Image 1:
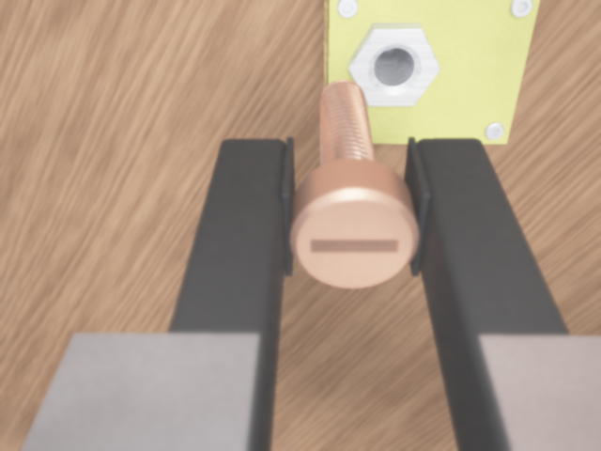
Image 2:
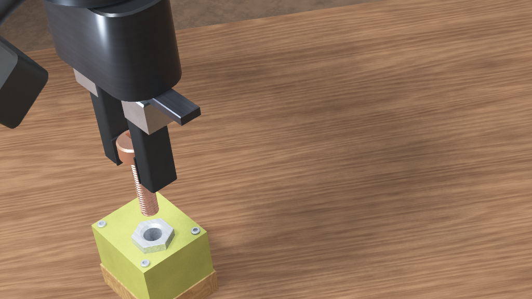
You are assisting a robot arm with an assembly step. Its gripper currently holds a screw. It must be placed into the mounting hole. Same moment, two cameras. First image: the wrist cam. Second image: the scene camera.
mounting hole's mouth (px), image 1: (394, 70)
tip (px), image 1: (342, 99)
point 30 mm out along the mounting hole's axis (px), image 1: (406, 112)
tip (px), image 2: (150, 210)
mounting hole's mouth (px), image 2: (152, 232)
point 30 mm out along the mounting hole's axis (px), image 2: (145, 200)
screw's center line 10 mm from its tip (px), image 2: (147, 199)
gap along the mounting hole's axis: 37 mm
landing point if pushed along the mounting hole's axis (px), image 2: (159, 251)
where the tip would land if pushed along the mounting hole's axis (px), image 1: (339, 47)
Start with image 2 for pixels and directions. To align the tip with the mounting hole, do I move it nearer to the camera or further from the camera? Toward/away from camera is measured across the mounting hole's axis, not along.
further
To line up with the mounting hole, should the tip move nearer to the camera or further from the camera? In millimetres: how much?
19 mm further
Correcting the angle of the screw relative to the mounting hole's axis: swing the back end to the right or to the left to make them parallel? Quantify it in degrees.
0°
